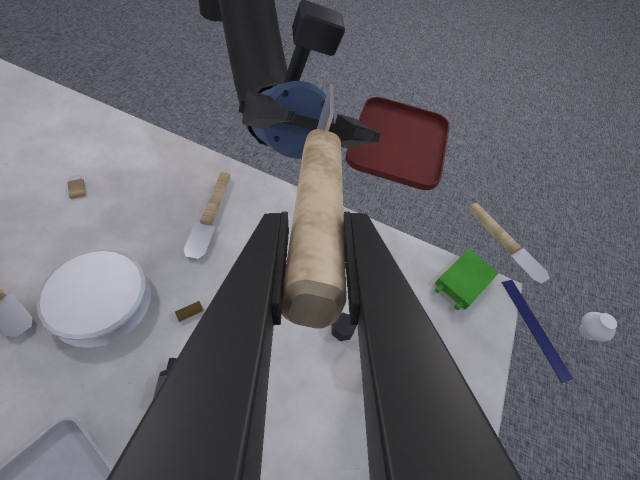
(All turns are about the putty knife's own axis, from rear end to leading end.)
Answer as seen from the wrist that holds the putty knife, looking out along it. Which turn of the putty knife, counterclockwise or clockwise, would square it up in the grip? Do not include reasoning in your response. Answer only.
Counterclockwise
